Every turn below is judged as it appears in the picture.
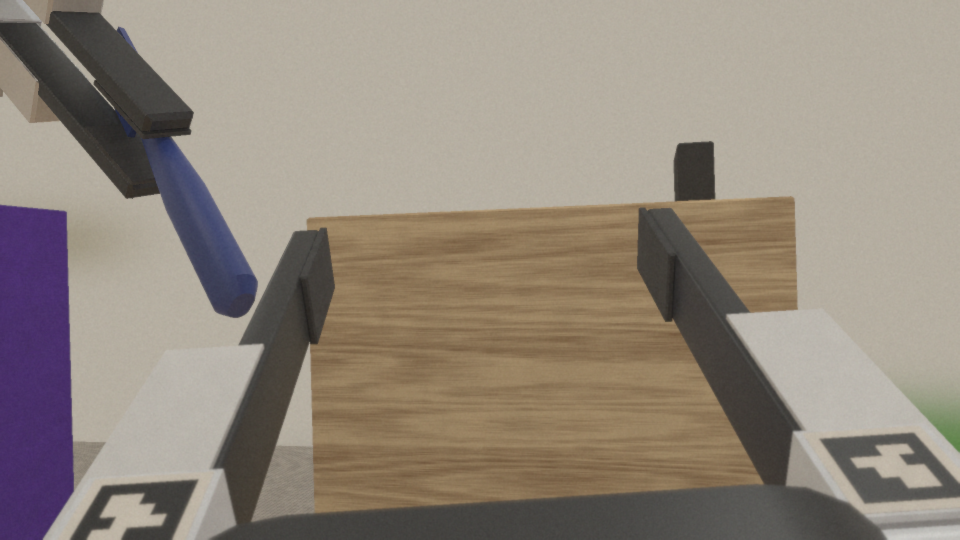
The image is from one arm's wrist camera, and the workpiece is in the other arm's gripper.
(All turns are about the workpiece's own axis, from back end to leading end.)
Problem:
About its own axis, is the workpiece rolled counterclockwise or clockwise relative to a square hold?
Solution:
Clockwise
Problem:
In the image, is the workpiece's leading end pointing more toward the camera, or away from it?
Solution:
Toward
